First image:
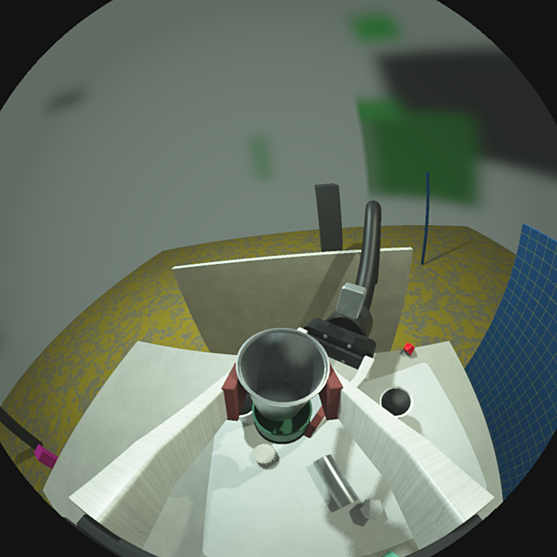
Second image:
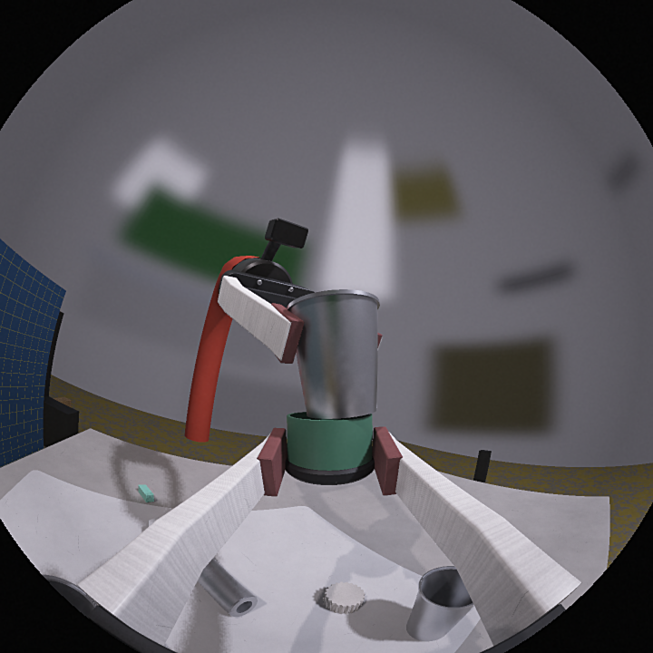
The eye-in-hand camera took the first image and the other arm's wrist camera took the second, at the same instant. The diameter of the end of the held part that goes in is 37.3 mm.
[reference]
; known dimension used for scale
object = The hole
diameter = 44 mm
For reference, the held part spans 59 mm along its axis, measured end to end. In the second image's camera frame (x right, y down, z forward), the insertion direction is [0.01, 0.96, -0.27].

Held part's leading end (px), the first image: (278, 399)
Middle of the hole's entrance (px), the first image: (282, 408)
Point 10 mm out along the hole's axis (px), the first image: (282, 404)
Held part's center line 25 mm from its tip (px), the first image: (280, 387)
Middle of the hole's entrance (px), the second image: (329, 414)
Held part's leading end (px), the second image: (341, 413)
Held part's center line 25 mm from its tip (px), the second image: (338, 367)
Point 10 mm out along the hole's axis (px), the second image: (329, 397)
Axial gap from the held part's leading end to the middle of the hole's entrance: 1 mm
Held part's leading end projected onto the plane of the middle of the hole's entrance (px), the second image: (341, 415)
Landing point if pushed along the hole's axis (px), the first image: (278, 400)
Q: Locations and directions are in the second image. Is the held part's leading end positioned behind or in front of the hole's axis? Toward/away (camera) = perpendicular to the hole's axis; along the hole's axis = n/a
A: In front
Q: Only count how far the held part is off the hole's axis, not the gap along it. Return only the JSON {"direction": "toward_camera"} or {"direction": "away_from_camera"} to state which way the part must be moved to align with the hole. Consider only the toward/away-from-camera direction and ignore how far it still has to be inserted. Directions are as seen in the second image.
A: {"direction": "away_from_camera"}
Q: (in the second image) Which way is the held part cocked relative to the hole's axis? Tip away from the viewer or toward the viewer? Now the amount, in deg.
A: Away, 1.2 deg
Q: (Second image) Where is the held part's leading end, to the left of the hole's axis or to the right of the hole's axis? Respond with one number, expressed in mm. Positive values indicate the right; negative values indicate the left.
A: 7
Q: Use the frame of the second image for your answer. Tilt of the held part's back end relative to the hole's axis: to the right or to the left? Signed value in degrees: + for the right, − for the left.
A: -3.5
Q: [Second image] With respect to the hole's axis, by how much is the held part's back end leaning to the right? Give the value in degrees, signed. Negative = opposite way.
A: -3.5
